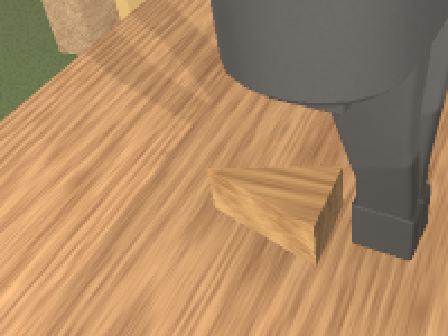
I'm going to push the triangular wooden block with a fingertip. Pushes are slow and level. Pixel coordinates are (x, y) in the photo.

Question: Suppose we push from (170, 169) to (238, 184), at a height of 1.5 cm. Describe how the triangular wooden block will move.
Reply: It slides along with almost no turn.
